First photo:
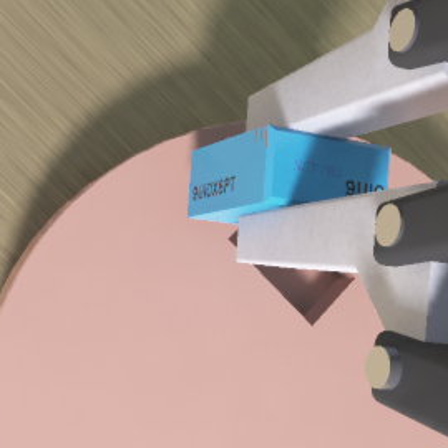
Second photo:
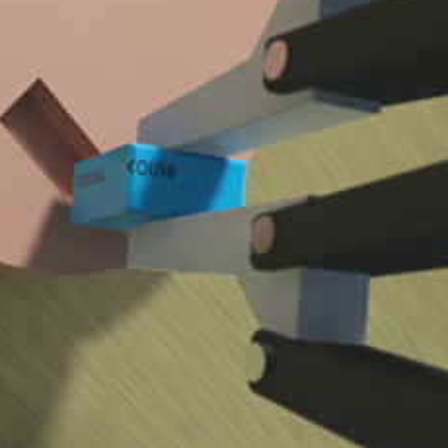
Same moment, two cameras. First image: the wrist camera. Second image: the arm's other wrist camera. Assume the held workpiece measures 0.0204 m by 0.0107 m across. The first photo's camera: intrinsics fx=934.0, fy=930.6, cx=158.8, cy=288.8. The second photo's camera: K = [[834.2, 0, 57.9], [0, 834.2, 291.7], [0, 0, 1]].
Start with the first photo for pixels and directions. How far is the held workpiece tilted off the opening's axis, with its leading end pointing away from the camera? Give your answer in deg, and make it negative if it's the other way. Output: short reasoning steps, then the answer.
If it were straight, the held workpiece would be seen about 21° from end-on
It's seen about 29° from end-on
Its tail end leans 29 - 21 = 8° further from the camera, so its leading end points nearer to the camera
=> -8

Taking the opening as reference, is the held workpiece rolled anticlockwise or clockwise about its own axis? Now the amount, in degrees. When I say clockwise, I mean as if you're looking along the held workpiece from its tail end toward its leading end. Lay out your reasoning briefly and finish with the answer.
Across its leading end, its midline runs from x=241, y=220 to x=245, y=165
Matched to the opening, that would run from x=226, y=212 to x=260, y=174
So it's rolled about 39° anticlockwise
=> 39 deg anticlockwise

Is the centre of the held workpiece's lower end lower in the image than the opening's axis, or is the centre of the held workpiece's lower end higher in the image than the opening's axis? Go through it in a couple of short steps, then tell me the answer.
Leading end at x=243, y=193, opening at x=292, y=258
Gap along the axis ≈ 5.3 mm
Pushed straight in, it lands at x=232, y=196
Its miss has a component of 73.1 px toward the top of the picture
Scale that way ≈ 5.83 px/mm
Offset = 73.1 / 5.83 = 12.5 mm
=> Higher

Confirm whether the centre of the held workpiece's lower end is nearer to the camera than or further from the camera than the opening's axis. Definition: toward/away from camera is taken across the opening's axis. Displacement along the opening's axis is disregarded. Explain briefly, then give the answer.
The first photo: leading end at x=243, y=193, opening at x=292, y=258
The second photo: leading end at x=122, y=201, opening at x=56, y=143
Let g be the gap along the axis, d the offset away from the first photo's camera, and s the offset downward in the first photo
s ≈ -12.5 mm
In the first photo it looks -6.9 mm out along the axis: 0.39 g + 0.92 d + 0.09 s = -6.9
In the second photo it looks 8.3 mm out along the axis: 0.49 g - 0.86 d + 0.13 s = 8.3
Solving: g = 5.3 mm, d = -8.5 mm
=> Nearer

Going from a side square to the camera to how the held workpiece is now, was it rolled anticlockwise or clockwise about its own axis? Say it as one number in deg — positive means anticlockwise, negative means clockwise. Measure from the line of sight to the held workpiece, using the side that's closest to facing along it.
-19
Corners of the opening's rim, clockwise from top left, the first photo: x=273, y=190, x=355, y=278, x=312, y=326, x=227, y=238
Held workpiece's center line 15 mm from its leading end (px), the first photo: x=291, y=182
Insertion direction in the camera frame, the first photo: [-0.25, 0.01, 0.97]
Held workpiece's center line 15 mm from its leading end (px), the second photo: x=158, y=192
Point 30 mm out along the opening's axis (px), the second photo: x=150, y=112
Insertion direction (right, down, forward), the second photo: [-0.47, 0.00, 0.88]
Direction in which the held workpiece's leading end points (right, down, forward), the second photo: [-0.33, -0.01, 0.95]
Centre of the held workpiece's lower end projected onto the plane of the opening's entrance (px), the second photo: x=107, y=204
